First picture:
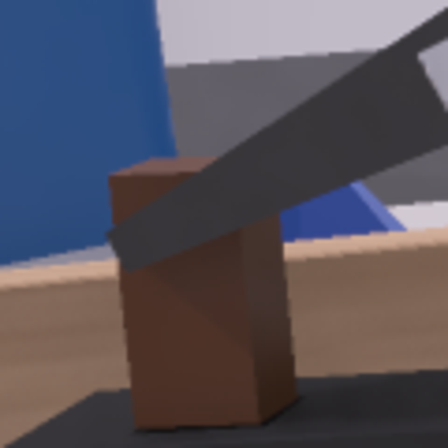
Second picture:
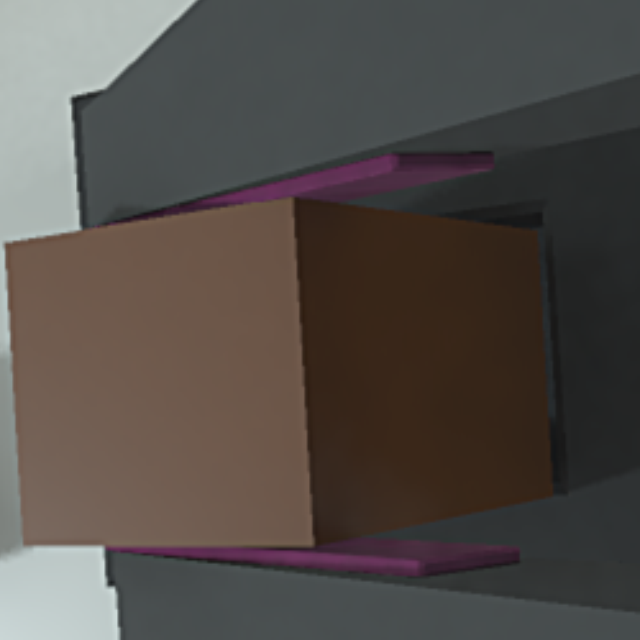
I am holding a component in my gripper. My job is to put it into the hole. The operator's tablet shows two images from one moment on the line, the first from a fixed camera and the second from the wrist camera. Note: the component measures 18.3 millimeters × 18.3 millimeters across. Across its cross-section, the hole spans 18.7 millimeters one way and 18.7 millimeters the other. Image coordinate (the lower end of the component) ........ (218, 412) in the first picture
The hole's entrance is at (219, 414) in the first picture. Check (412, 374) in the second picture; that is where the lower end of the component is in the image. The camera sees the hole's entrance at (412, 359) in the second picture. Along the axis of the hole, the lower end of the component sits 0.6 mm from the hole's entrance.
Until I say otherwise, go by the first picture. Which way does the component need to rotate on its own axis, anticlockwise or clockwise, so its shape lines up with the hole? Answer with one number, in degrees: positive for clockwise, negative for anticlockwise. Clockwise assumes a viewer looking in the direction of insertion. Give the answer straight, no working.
0
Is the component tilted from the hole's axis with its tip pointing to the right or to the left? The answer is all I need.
Left
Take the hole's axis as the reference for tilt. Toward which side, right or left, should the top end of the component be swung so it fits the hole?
left
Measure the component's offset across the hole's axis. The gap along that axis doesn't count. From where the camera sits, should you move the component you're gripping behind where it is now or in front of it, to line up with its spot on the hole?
Behind
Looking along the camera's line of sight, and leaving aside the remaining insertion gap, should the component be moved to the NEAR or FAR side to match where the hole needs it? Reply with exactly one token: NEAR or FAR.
FAR
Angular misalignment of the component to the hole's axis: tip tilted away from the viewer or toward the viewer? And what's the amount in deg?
1° toward
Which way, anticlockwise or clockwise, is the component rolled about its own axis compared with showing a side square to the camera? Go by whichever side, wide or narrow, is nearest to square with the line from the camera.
Clockwise
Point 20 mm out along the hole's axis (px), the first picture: (201, 281)
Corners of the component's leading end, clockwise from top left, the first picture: (134, 427), (178, 402), (298, 397), (259, 423)
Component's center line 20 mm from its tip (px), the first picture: (204, 278)
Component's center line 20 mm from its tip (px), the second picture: (285, 378)
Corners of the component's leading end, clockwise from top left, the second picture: (286, 263), (537, 230), (553, 496), (300, 502)
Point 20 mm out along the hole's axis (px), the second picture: (278, 368)
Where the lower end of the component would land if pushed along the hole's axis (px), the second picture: (415, 373)
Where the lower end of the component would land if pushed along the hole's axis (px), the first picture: (218, 416)
